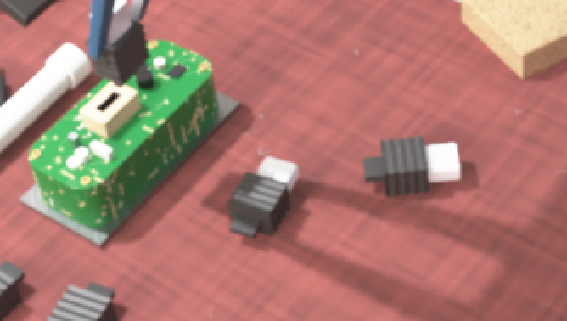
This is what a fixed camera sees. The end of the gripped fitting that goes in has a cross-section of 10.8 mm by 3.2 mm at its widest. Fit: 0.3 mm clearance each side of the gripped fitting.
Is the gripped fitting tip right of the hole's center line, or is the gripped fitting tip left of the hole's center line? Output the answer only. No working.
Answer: Right
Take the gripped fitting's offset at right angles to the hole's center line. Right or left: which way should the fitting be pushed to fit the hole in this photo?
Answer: It should be pushed to the left.
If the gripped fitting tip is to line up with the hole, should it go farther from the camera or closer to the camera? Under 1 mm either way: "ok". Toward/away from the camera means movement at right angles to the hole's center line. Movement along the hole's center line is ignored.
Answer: Farther
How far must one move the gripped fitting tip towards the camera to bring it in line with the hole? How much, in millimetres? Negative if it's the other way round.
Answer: -11.6
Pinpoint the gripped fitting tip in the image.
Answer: [125, 79]
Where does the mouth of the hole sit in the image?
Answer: [108, 101]
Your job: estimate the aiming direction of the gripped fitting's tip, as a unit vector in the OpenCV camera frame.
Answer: [0.14, 0.71, 0.69]
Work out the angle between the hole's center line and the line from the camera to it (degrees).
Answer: 47°
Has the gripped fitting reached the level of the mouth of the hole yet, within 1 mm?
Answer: No
